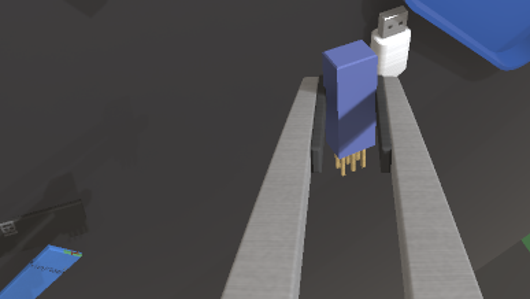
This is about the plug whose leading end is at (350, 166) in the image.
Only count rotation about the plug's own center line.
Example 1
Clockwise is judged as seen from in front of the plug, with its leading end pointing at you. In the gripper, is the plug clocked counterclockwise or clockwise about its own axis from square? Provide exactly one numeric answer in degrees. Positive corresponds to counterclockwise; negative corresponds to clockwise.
-28
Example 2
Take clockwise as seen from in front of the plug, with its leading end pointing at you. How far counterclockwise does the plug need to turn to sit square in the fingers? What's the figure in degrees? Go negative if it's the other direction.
28
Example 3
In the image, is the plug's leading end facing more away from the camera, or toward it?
away
